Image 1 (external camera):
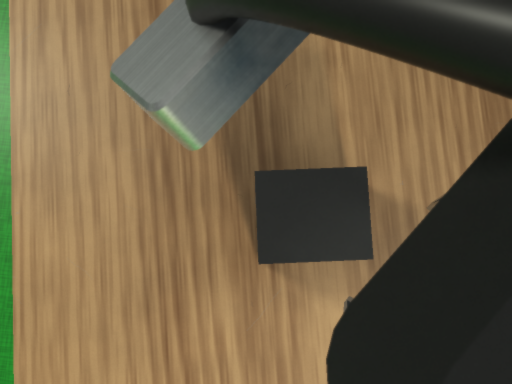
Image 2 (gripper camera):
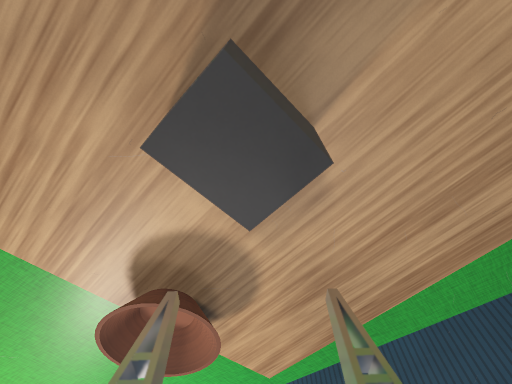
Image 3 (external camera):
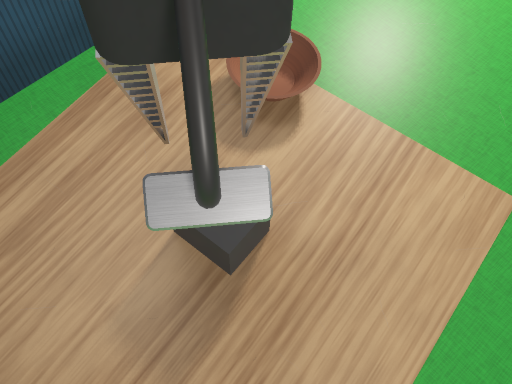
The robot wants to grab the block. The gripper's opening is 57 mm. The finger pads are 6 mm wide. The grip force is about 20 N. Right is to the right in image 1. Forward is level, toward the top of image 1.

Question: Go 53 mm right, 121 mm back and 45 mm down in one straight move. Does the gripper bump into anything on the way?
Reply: No.
